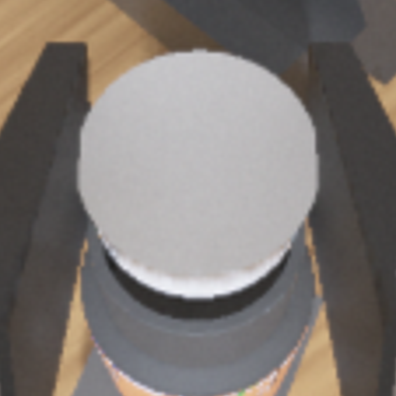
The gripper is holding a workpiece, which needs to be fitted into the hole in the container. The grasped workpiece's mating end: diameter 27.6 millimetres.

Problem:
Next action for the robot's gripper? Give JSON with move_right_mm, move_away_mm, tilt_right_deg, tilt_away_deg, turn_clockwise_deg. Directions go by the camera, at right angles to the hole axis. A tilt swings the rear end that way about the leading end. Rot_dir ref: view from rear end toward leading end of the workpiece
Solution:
{"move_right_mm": -0.1, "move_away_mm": 0.0, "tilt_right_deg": 0, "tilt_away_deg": 0, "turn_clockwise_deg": 0}
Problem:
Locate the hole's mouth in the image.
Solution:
x=196, y=227
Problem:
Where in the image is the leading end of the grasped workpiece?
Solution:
x=197, y=225
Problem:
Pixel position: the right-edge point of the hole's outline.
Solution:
x=293, y=225
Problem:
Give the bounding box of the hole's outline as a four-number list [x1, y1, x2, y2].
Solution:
[100, 139, 293, 321]
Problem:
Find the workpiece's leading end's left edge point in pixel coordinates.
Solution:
x=123, y=225
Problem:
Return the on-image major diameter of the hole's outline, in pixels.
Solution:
193
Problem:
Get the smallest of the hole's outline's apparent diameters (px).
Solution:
180
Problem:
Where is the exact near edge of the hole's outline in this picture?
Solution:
x=198, y=321
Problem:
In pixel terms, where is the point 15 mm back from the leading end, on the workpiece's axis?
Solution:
x=197, y=190
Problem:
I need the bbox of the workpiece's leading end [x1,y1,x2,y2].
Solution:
[123, 157, 271, 296]
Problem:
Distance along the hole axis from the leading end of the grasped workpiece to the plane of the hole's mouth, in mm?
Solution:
1 mm
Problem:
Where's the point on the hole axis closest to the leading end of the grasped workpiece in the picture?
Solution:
x=196, y=225
